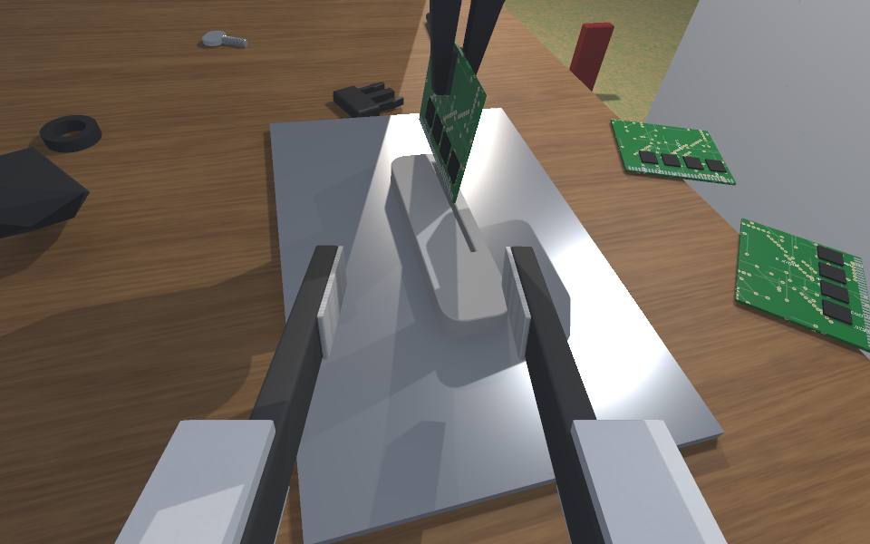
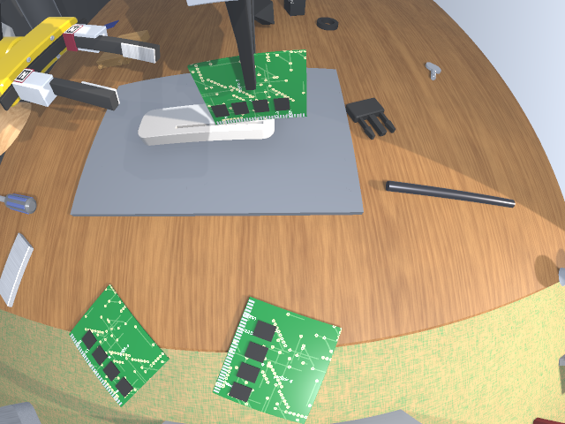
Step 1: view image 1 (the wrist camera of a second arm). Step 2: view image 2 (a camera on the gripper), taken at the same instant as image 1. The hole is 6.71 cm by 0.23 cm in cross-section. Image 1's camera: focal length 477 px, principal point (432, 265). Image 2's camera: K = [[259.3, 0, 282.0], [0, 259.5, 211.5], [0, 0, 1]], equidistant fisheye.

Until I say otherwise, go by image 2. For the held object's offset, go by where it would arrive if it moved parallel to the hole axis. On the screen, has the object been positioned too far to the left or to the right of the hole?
It has been positioned too far to the right.
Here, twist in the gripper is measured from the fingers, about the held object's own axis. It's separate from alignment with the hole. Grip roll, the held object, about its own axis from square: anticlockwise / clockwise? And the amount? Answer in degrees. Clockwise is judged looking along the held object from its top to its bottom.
0 degrees
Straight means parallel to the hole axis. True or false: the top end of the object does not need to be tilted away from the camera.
False
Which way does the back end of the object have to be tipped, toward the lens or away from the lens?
Away from the lens
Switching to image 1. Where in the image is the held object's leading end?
(435, 158)
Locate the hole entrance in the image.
(451, 202)
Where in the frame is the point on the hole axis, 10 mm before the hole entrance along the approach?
(454, 186)
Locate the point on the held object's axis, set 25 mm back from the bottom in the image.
(444, 117)
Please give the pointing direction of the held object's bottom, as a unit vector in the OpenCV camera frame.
[-0.17, 0.61, 0.77]
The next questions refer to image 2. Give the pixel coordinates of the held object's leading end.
(260, 119)
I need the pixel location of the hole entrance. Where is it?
(217, 123)
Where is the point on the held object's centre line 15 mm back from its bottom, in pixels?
(257, 105)
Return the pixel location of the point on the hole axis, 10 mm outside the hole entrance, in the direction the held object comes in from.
(215, 114)
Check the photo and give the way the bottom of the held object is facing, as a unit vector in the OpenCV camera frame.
[0.08, 0.30, 0.95]
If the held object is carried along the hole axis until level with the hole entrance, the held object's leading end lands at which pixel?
(260, 122)
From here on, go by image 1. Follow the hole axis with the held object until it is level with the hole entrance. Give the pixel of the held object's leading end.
(435, 163)
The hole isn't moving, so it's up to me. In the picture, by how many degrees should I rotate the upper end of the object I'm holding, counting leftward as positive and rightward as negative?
6°
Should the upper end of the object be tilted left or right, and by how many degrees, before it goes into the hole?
Left, 6 degrees
